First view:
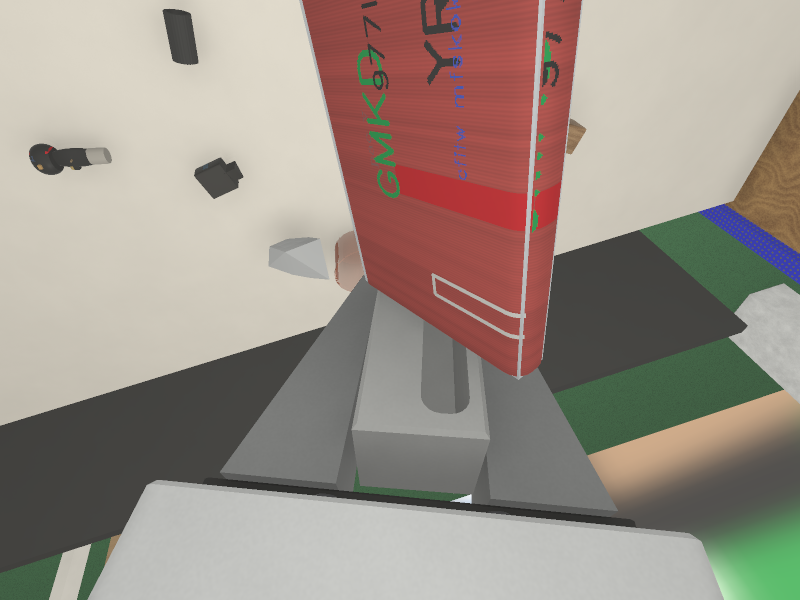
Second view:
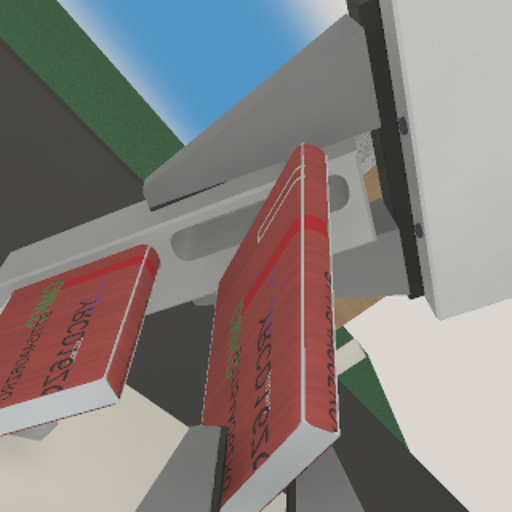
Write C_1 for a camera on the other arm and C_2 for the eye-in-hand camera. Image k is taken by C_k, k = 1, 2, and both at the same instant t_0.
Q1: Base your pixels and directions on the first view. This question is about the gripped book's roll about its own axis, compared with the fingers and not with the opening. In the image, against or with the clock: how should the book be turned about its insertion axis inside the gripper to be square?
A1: against the clock

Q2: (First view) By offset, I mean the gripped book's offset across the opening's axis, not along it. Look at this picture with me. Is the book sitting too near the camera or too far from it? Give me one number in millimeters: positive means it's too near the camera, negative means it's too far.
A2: +3.3 mm

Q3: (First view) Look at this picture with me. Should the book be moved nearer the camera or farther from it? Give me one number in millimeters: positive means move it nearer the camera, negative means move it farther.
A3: -3.3 mm

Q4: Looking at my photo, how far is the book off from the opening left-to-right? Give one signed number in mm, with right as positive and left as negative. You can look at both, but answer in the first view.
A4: -1.3 mm

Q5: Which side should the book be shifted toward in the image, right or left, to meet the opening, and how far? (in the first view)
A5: Right, 1.3 mm

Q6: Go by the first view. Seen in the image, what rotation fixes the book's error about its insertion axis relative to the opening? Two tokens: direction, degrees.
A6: clockwise 43

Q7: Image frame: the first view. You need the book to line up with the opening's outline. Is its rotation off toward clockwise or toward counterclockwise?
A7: It's off toward counterclockwise.

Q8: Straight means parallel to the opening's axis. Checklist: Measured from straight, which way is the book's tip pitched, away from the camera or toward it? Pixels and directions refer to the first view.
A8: The tip is pitched 3° toward the camera.

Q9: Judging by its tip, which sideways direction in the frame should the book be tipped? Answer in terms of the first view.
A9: Left
